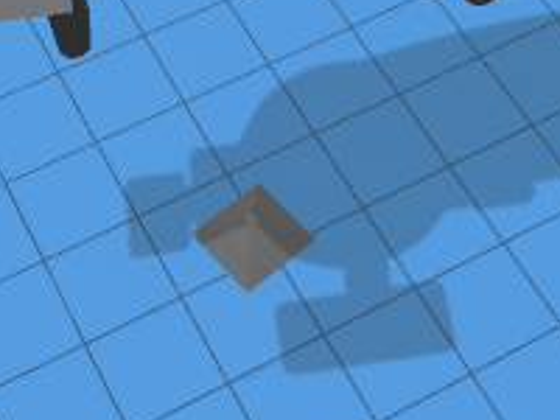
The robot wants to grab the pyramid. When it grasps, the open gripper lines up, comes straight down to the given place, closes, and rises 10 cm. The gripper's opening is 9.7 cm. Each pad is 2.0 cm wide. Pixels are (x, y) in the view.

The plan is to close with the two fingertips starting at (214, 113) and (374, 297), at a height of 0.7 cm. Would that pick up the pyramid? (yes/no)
no
